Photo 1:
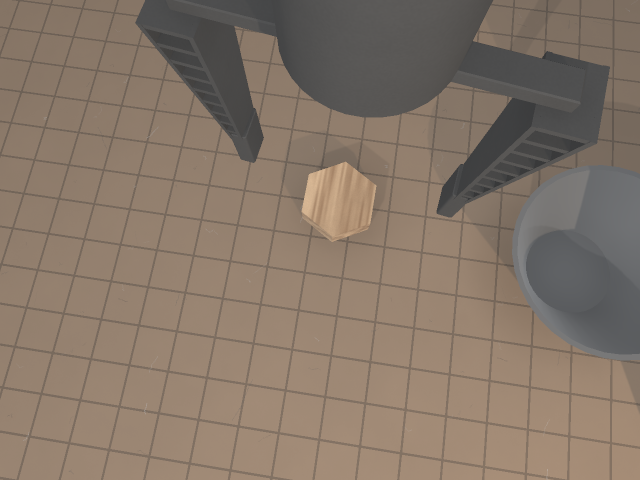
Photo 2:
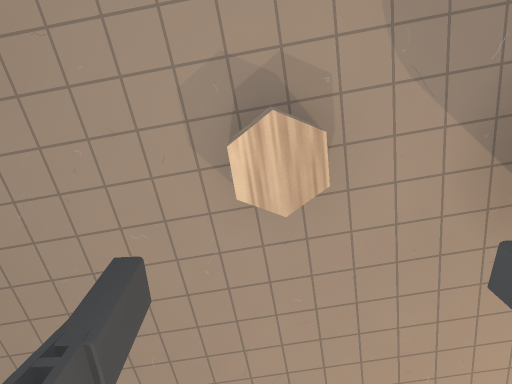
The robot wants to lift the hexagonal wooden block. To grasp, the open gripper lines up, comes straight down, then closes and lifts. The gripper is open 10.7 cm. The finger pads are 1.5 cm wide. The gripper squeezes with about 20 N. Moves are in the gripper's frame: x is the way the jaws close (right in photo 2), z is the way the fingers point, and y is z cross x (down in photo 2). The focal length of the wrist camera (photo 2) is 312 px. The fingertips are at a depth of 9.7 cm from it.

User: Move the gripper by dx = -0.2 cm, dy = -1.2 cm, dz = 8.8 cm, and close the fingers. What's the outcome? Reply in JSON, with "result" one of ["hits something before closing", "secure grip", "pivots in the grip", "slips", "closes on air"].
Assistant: {"result": "secure grip"}

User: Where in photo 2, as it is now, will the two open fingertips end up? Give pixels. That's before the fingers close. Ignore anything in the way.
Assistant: (188, 164) and (378, 156)
